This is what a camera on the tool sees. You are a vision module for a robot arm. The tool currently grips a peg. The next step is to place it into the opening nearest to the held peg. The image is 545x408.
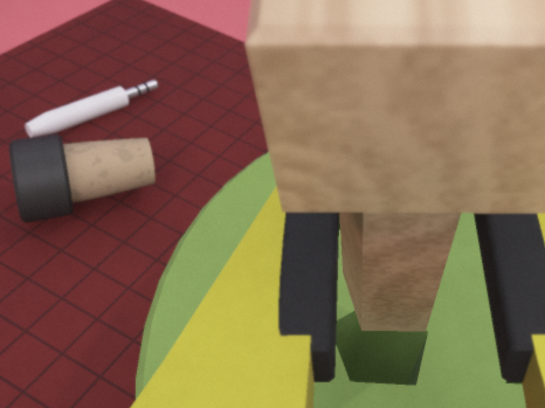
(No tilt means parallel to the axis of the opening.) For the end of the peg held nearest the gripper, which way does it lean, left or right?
left
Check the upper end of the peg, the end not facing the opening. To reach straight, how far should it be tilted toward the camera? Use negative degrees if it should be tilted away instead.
-21°
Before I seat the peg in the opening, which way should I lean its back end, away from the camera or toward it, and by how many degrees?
Away from the camera, by 21 degrees.
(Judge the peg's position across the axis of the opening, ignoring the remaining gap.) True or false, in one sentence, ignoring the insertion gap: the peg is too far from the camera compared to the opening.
True, it is too far from the camera.
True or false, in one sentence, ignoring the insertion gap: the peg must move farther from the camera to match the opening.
False, it must not move farther from the camera.
